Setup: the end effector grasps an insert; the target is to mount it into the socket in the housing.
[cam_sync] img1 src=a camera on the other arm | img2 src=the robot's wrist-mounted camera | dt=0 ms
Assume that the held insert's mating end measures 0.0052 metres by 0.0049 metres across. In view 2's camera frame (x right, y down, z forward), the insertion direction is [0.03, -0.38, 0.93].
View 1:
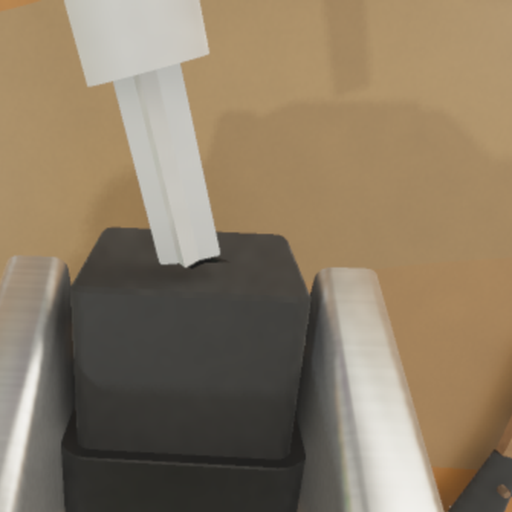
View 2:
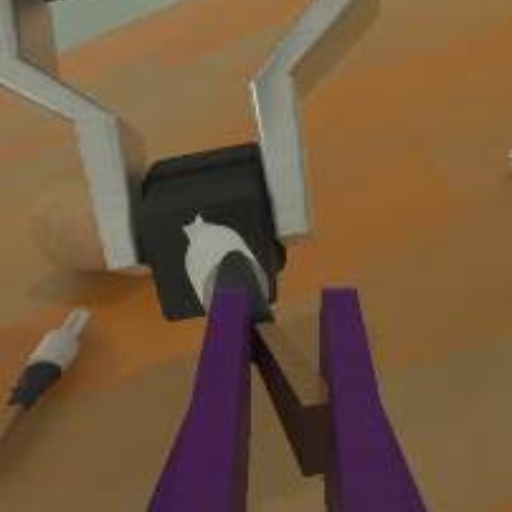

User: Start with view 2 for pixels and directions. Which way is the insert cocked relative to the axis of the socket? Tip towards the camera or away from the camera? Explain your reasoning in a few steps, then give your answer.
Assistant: Tip at (199, 230)
50 mm back along its center line: (280, 368)
If it were straight, that would be at (163, 399)
The difference has a component of 43.6 px towards the camera
At about 7.71 px/mm, that's 43.6 / 7.71 = 5.7 mm
Its back end leans asin(5.7 / 50) = 7° that way, so its tip points away from the camera
So: away
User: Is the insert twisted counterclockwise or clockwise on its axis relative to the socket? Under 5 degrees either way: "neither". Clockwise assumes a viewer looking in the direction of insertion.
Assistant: clockwise
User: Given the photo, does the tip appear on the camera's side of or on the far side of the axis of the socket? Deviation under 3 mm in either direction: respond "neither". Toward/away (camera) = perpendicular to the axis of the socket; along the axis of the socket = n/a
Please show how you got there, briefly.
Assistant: View 2: tip at (199, 230), socket at (208, 260)
View 1: tip at (191, 256), socket at (192, 256)
Let g be the gap along the axis, d the offset away from view 2's camera, and s the offset to the right in view 2
s ≈ -2.4 mm
In view 2 it looks -4.5 mm out along the axis: 0.41 g + 0.91 d + 0.02 s = -4.5
In view 1 it looks 0.0 mm out along the axis: 0.96 g + 0.26 d + 0.11 s = 0.0
Solving: g = 1.8 mm, d = -5.7 mm
So: camera's side
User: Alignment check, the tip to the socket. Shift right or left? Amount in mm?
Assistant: 2.4 mm right
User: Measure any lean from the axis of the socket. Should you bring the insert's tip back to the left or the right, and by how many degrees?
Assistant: The right, 14°
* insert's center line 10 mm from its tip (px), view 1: (162, 132)
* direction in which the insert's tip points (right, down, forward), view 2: [-0.23, -0.31, 0.92]
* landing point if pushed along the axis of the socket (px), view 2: (199, 226)
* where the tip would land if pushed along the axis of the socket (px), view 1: (190, 277)
